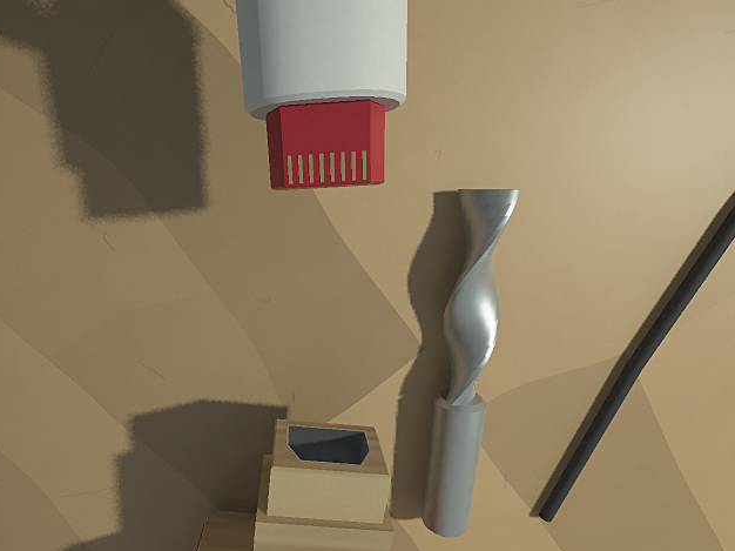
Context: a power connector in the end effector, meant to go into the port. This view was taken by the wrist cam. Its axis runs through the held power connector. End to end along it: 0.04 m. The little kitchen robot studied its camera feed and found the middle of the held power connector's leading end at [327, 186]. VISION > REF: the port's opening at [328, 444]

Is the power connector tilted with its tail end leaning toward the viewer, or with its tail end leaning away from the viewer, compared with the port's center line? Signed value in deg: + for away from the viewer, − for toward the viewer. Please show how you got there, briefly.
If it were straight, the power connector would be seen about 90° from end-on
It's seen about 91° from end-on
Its tail end leans 91 - 90 = 1° away from the viewer, so its tip points toward the viewer
So: 1

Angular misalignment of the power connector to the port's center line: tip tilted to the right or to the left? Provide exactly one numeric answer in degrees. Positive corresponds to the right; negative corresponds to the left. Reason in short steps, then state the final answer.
Tip at [327, 186]
20 mm back along its center line: [321, 26]
If it were straight, that would be at [345, 25]
The difference has a component of 23.5 px to the left
At about 7.55 px/mm, that's 23.5 / 7.55 = 3.1 mm
Its tail end leans asin(3.1 / 20) = 9° that way, so its tip points to the right
So: 9

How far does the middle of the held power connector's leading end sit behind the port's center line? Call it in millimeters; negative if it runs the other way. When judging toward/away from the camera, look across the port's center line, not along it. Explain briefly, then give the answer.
Tip at [327, 186], port at [328, 444]
Gap along the axis ≈ 49.3 mm
Pushed straight in, it lands at [296, 469]
Its miss has a component of 28.6 px toward the viewer
Scale that way ≈ 2.88 px/mm
Offset = 28.6 / 2.88 = 9.9 mm
So: -9.9

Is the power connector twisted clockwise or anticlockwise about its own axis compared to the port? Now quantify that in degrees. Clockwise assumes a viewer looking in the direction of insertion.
3 deg clockwise

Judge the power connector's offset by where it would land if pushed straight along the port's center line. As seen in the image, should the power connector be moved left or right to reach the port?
Right

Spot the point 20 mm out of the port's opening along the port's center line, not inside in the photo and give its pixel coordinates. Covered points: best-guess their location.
[341, 353]

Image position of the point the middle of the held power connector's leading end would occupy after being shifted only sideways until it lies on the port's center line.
[363, 190]

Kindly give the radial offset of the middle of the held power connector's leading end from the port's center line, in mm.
11.4
